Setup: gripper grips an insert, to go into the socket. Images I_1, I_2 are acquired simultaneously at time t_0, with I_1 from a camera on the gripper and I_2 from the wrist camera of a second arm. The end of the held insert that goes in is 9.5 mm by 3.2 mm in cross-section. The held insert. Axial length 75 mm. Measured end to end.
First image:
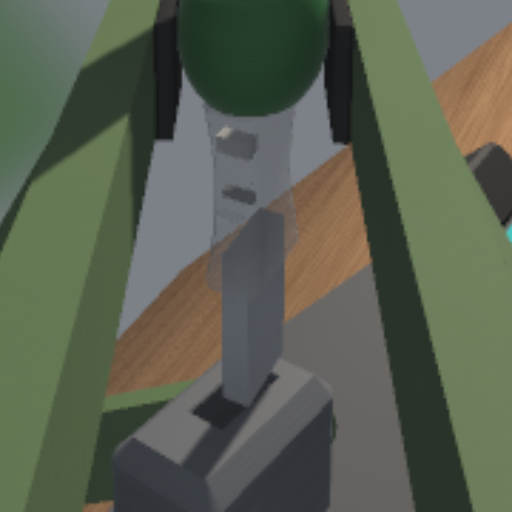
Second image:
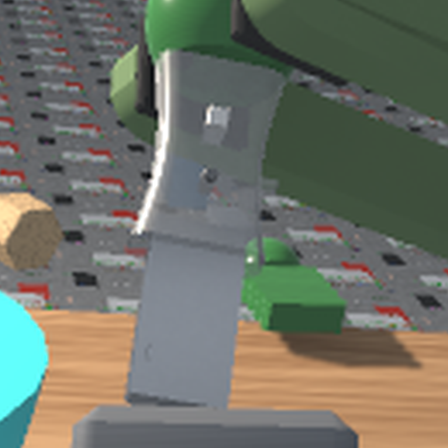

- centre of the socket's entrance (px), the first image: (235, 393)
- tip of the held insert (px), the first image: (253, 375)
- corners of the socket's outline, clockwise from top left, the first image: (190, 411), (247, 361), (277, 376), (222, 428)
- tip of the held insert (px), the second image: (175, 406)
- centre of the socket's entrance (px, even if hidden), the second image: (193, 422)
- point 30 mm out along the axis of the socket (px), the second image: (202, 136)
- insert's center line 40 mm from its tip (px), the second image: (222, 55)
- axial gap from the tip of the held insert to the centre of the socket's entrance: 2.0 mm
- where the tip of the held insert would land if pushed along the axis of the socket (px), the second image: (174, 426)
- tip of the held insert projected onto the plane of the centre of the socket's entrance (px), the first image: (253, 390)
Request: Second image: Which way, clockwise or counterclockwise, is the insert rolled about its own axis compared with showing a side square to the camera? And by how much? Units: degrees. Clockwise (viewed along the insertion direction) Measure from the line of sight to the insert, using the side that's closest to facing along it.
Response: counterclockwise, 7°
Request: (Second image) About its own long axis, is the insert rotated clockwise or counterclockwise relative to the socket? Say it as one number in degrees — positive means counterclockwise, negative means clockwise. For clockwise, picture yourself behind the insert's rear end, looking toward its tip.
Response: 10
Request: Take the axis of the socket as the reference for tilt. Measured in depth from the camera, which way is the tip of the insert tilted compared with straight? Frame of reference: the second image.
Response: Toward the camera
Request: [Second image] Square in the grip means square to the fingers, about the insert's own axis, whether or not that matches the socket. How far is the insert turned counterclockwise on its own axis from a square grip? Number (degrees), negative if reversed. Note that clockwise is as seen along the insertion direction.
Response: -26
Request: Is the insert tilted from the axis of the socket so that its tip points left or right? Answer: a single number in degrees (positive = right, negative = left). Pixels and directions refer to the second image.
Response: -5
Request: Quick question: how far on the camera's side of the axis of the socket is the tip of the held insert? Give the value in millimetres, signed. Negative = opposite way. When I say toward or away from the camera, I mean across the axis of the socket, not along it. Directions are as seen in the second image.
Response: -1.4
